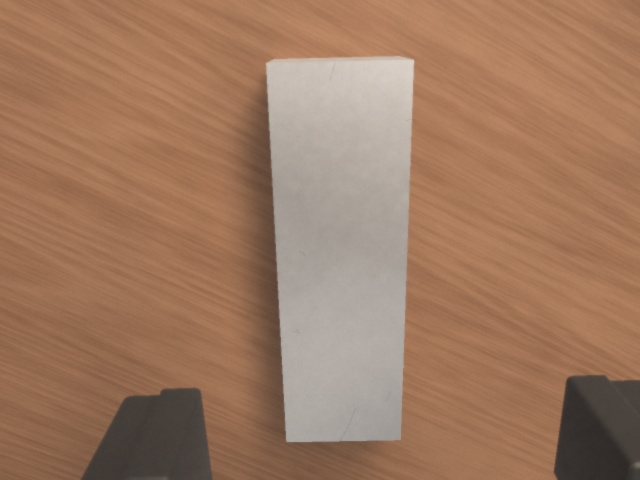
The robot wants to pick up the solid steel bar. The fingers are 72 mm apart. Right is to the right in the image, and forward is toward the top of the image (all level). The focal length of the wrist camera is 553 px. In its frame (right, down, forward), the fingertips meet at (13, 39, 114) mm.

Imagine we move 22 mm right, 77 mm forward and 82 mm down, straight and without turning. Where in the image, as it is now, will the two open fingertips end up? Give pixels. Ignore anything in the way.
(316, 37) and (560, 27)

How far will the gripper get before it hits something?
About 89 mm

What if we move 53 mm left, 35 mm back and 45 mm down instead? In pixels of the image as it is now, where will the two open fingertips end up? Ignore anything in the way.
(70, 431) and (306, 424)

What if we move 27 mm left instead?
(75, 437) and (425, 426)

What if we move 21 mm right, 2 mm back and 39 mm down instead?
(311, 348) and (576, 339)

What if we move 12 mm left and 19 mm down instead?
(173, 382) and (476, 373)

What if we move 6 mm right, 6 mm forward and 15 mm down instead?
(246, 371) and (565, 361)
